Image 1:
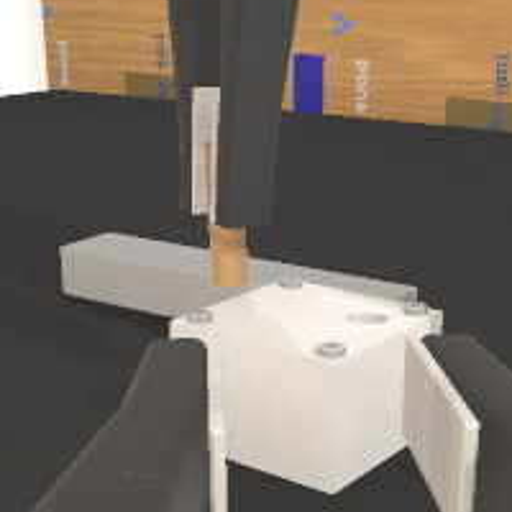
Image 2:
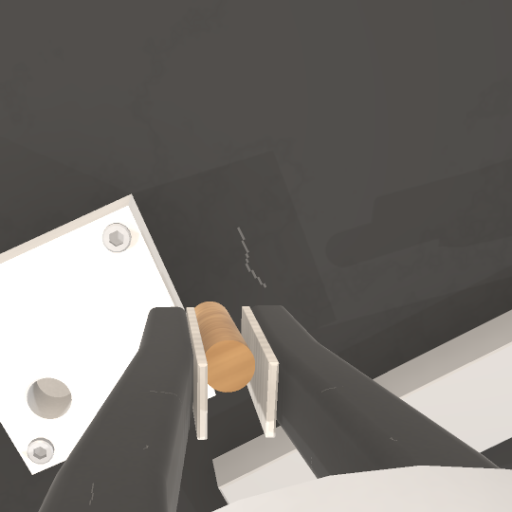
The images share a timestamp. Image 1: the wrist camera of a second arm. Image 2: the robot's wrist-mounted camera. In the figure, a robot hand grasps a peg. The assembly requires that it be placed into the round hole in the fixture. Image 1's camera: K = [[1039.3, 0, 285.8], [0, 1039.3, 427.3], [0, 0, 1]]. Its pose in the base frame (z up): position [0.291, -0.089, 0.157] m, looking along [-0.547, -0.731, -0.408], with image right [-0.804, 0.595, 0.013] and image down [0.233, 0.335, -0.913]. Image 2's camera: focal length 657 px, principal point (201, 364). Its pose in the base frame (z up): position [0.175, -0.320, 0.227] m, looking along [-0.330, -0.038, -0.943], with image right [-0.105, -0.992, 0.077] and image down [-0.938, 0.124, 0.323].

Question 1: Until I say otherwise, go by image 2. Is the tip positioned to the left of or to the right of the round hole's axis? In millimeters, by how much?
37.6 mm right
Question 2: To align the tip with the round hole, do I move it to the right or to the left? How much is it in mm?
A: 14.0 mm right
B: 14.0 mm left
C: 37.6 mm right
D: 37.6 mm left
D
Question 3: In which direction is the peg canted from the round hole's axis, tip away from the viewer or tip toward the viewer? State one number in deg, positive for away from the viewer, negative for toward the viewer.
2.9
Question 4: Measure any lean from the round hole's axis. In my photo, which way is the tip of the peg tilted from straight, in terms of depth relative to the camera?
Away from the camera
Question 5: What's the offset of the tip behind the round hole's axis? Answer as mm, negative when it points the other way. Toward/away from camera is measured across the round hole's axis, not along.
-24.5
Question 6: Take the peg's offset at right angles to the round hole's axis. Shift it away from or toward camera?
Away
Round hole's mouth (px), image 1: (366, 316)
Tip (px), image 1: (230, 281)
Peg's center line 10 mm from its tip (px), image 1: (228, 247)
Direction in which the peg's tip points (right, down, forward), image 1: [0.03, 0.90, 0.43]
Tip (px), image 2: (209, 321)
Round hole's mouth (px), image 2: (49, 399)
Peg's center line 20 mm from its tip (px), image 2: (217, 341)
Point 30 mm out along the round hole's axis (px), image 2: (28, 453)
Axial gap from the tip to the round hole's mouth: 2.0 mm
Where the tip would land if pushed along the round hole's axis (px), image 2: (208, 319)
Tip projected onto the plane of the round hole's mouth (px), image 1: (230, 288)
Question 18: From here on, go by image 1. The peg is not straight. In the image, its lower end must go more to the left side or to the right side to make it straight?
left
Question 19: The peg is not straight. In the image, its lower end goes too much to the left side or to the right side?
right
